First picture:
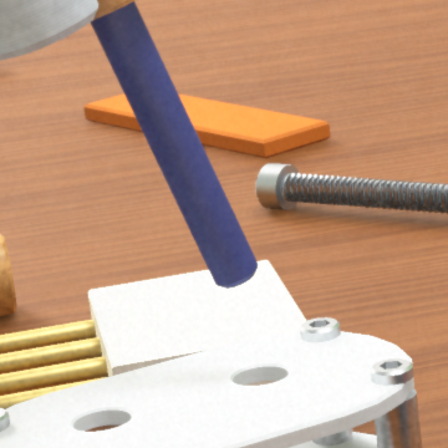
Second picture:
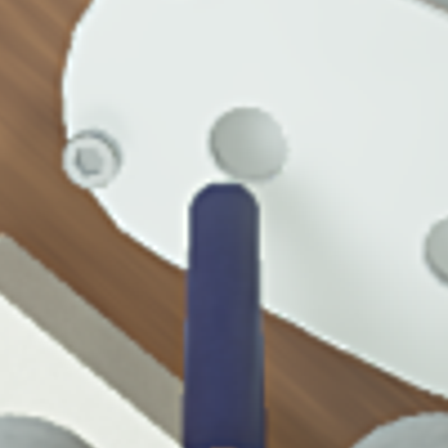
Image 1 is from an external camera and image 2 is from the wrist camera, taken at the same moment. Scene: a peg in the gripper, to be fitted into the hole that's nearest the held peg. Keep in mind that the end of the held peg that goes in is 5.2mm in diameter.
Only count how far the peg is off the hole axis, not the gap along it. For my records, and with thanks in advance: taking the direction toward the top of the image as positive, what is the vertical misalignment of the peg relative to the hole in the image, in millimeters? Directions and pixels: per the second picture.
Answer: -0.8 mm
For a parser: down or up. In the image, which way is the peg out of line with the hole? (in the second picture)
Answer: down
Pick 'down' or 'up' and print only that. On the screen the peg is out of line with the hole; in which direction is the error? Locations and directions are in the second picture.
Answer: down
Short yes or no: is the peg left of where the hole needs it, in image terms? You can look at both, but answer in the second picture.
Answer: No
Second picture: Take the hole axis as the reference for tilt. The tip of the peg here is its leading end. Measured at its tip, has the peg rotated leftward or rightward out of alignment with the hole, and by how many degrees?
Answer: Leftward, 12°
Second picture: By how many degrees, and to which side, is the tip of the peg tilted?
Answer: 12° to the left
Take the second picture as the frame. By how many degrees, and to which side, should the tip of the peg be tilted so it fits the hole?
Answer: 12° to the right
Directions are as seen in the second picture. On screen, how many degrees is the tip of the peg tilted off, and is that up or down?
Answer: 12°, up
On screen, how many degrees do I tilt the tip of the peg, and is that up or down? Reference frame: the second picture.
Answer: 12°, down
